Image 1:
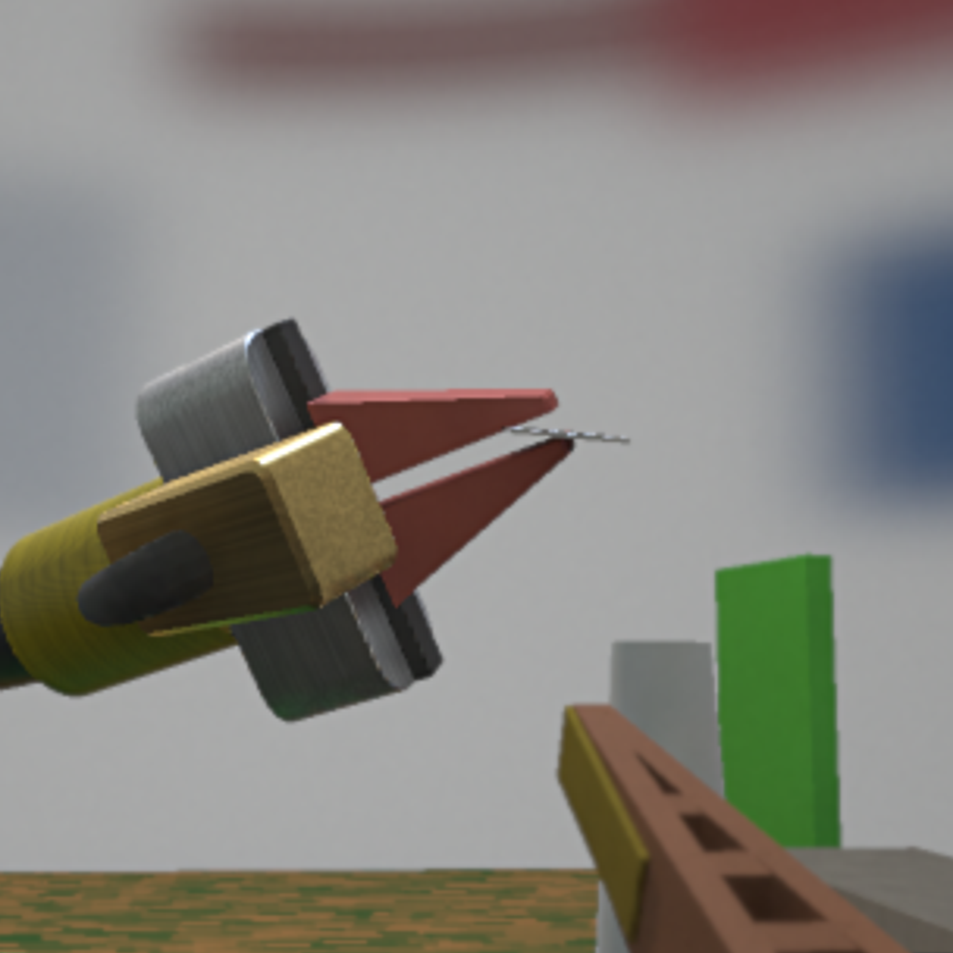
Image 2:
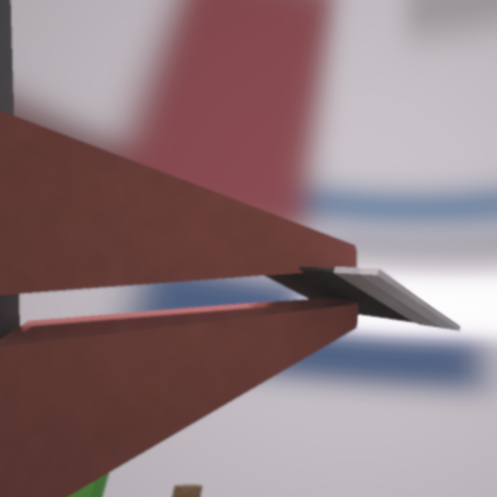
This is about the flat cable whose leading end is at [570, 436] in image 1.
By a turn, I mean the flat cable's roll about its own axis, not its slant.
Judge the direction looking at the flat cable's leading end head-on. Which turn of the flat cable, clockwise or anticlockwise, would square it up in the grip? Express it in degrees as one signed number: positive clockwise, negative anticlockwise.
-29
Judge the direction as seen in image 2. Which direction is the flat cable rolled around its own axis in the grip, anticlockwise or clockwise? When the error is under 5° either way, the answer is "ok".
clockwise
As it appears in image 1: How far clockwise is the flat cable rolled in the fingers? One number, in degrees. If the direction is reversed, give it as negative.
29
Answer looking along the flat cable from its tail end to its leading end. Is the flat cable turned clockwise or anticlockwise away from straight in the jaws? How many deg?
anticlockwise, 29°
